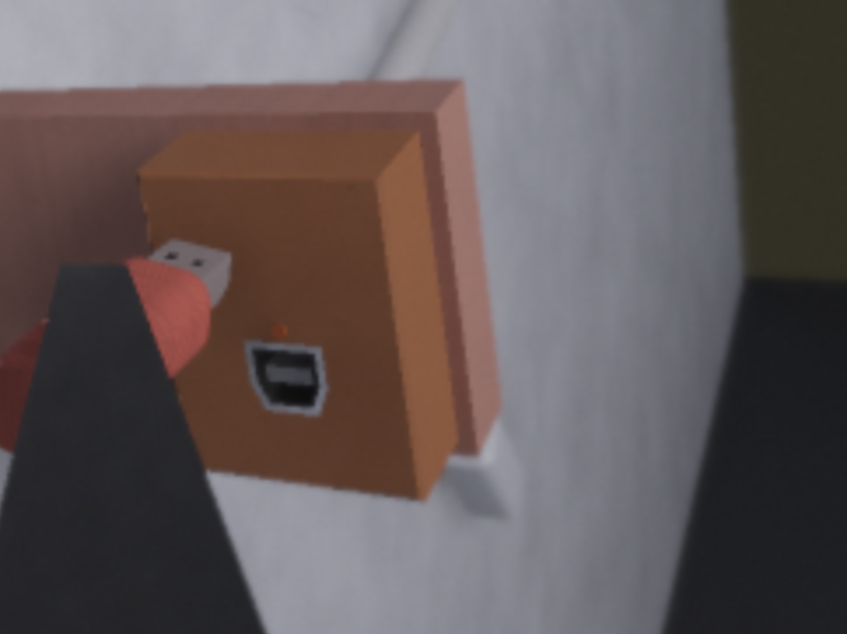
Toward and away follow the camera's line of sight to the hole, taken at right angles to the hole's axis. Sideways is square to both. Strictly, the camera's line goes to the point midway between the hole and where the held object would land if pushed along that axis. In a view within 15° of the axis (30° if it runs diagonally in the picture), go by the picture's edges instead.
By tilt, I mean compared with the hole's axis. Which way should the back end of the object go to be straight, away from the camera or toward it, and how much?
Away from the camera, 6 degrees.
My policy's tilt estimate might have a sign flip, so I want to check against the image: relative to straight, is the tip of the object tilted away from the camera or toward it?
The tip is tilted away from the camera.
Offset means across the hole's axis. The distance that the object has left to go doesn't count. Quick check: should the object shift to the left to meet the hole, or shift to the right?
It should shift to the right.
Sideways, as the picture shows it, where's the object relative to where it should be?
Too far left
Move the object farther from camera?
Yes
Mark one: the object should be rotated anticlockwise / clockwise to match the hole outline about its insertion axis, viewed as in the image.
anticlockwise
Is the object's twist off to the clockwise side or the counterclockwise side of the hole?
clockwise
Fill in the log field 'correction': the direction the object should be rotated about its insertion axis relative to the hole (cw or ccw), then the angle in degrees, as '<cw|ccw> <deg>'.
ccw 13
